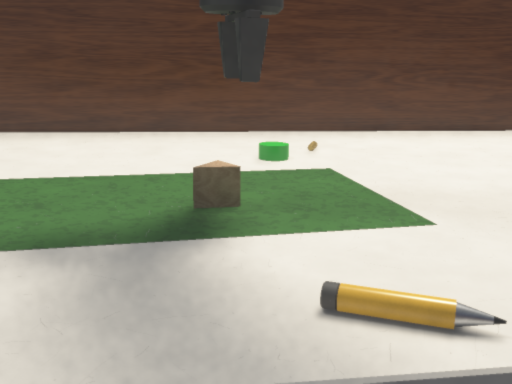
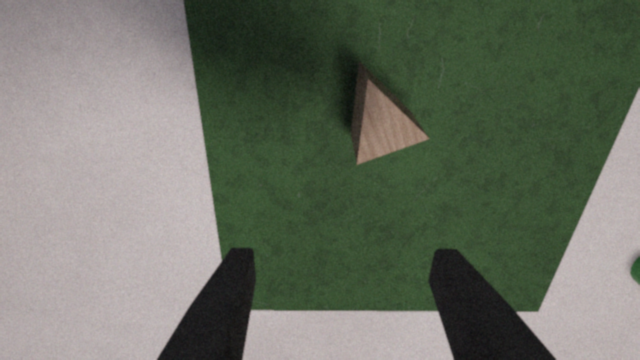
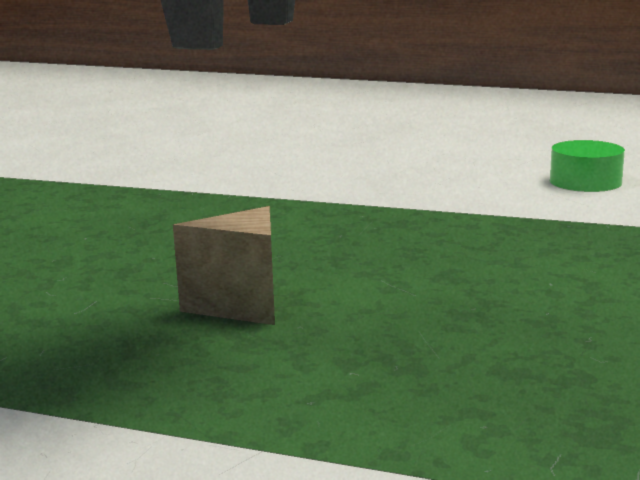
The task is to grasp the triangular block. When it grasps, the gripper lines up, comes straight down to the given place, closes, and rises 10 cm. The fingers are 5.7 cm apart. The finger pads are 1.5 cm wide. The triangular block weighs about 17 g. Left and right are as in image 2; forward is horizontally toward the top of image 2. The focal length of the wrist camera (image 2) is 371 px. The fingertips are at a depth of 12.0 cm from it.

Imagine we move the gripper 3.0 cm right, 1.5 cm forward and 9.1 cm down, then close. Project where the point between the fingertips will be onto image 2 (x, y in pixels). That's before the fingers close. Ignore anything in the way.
(391, 119)

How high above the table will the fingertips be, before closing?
2.5 cm

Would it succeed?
Yes

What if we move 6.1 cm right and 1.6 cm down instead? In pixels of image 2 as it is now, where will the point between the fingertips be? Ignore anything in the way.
(510, 233)

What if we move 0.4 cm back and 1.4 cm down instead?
(340, 245)

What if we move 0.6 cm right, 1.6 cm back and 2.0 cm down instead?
(354, 259)

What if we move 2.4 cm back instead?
(341, 316)

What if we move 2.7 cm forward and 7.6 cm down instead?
(334, 106)

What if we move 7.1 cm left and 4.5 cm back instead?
(154, 355)

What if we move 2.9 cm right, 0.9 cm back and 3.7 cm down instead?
(405, 218)
